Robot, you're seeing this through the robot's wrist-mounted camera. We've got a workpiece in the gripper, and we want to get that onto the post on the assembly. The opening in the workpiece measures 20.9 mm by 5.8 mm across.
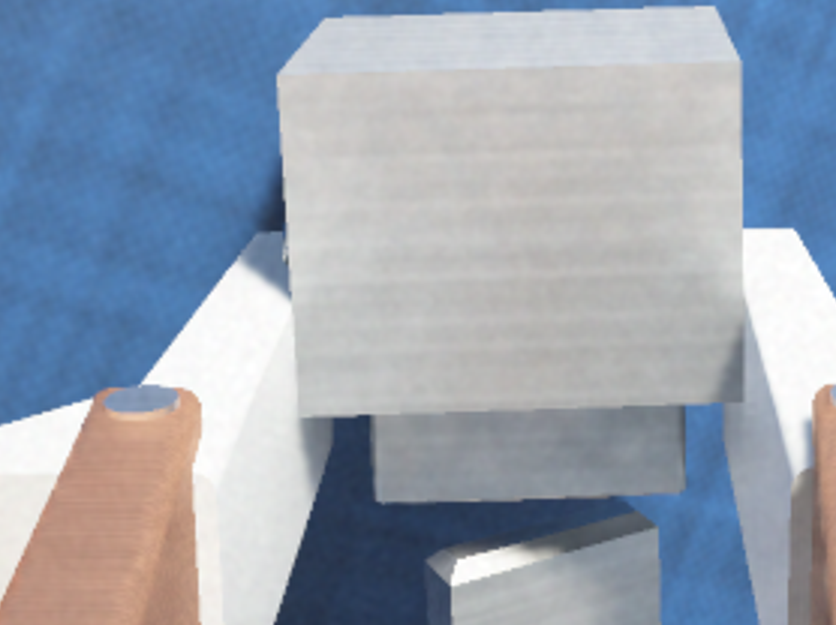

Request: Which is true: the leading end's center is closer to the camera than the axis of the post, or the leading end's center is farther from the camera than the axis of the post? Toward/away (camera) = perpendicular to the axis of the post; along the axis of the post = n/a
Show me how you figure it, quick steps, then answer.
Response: Leading end at [532, 472], post at [543, 529]
Gap along the axis ≈ 6.3 mm
Pushed straight on, it lands at [534, 540]
Its miss has a component of 11.0 px closer to the camera
Scale that way ≈ 5.14 px/mm
Offset = 11.0 / 5.14 = 2.1 mm
Answer: closer

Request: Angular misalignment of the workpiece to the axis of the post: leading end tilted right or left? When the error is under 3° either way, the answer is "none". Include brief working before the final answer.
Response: Leading end at [532, 472]
30 mm back along its center line: [519, 136]
If it were straight, that would be at [519, 136]
The difference has a component of 0.0 px right
At about 12.02 px/mm, that's 0.0 / 12.02 = 0.0 mm
Its tail end leans asin(0.0 / 30) = 0° that way
Answer: none

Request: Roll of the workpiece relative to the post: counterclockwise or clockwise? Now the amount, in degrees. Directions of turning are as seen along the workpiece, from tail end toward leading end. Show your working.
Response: Across its leading end, its midline runs from [380, 478] to [683, 467]
Matched to the post, that would run from [390, 508] to [662, 439]
So it's rolled about 28° clockwise
Answer: 28° clockwise

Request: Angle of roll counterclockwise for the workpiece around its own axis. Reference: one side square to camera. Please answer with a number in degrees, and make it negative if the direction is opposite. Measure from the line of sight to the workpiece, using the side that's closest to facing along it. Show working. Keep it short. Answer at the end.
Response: Across its leading end, its midline runs from [380, 478] to [683, 467]
Square to the camera, that would run from [379, 480] to [682, 464]
So it's rolled about 2° clockwise
Answer: -2

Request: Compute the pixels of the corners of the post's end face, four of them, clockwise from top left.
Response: [444, 548], [622, 499], [637, 510], [457, 560]

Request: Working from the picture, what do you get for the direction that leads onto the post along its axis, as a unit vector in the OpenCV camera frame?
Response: [0.03, 0.98, 0.20]

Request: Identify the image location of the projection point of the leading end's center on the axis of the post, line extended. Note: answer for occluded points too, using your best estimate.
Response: [540, 462]

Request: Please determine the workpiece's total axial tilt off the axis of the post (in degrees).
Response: 0
